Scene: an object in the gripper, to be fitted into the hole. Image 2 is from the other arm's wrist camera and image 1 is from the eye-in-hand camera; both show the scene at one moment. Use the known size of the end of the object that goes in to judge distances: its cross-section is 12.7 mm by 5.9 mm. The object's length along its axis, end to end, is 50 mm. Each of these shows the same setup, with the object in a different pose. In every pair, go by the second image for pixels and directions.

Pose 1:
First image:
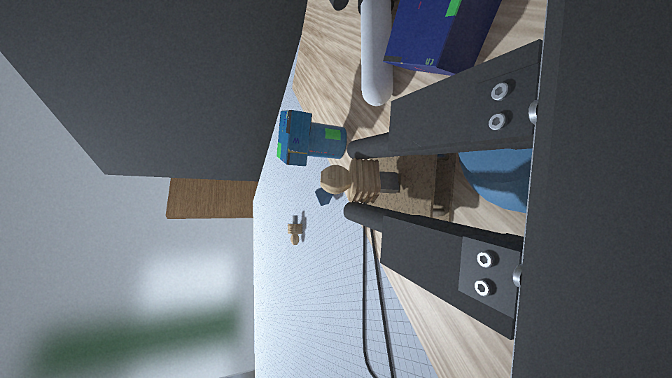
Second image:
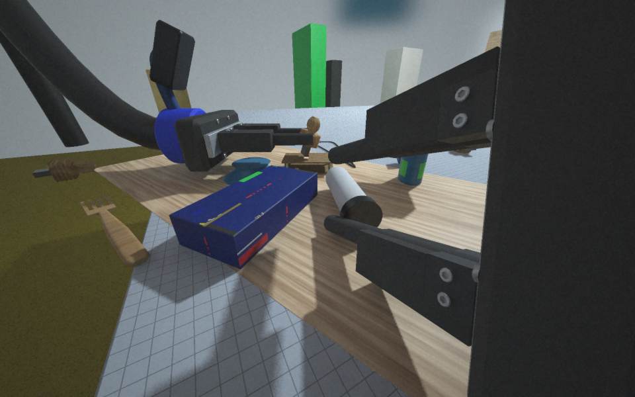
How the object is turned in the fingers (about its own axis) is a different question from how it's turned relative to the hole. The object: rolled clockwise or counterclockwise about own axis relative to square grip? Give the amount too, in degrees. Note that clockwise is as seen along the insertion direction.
Counterclockwise, 28.3°
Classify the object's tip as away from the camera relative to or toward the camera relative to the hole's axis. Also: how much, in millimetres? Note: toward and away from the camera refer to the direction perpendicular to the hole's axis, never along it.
Away, 0.3 mm
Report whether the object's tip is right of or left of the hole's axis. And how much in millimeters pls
Left, 2.9 mm
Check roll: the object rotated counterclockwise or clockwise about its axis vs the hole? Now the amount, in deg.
Counterclockwise, 28.3°
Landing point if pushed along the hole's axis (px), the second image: (304, 156)

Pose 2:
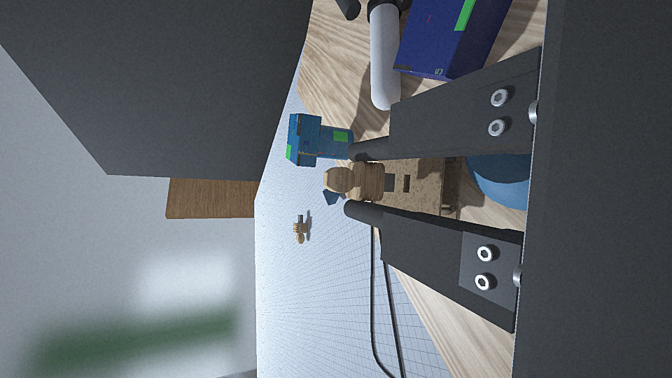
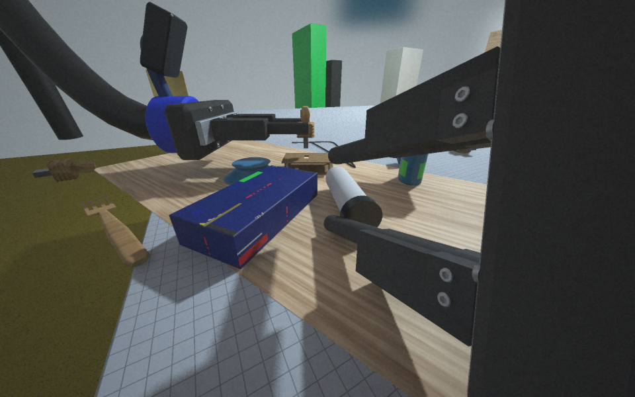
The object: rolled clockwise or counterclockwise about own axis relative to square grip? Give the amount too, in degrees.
0.0°
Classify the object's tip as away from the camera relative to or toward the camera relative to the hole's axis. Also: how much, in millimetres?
0.0 mm
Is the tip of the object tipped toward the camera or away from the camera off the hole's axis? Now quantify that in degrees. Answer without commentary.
0.0°
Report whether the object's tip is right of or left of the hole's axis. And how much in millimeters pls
0.0 mm
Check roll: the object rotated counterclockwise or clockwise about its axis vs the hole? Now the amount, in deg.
0.0°
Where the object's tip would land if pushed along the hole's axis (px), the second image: (306, 156)

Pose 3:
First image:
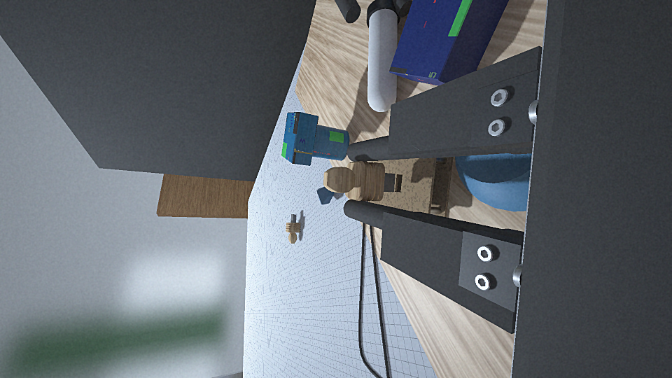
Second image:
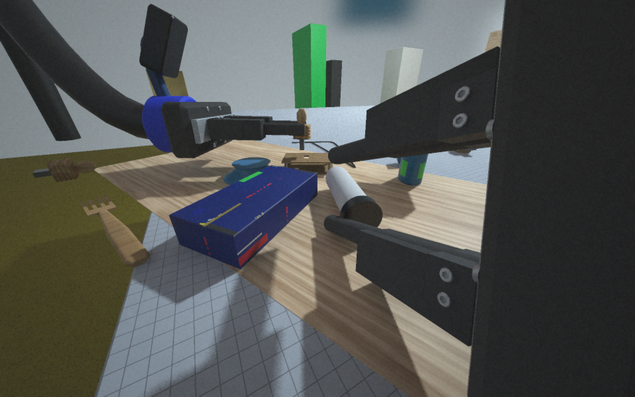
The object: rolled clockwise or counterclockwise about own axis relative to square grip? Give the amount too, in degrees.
0.0°
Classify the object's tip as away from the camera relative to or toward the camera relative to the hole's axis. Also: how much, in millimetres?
Away, 0.7 mm
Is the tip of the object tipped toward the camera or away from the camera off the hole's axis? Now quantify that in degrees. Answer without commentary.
Toward, 2.5°
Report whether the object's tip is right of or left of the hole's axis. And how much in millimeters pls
Left, 5.3 mm
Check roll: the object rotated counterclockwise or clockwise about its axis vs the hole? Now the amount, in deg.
0.0°
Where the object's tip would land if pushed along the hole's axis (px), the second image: (302, 156)

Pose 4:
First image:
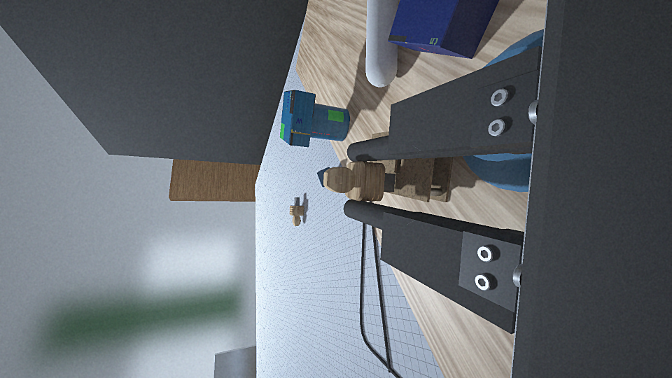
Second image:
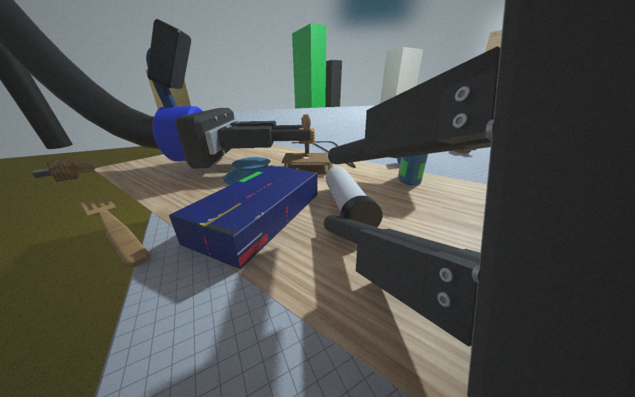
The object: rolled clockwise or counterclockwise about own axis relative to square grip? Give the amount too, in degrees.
Clockwise, 1.0°
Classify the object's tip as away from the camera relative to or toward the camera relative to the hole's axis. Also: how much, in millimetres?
Away, 13.5 mm
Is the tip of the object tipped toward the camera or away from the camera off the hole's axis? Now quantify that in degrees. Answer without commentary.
Away, 0.2°
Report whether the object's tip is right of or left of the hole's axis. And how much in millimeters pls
Right, 1.3 mm
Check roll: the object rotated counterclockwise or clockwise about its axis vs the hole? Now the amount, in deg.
Counterclockwise, 2.6°
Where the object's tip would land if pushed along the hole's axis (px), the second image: (307, 154)
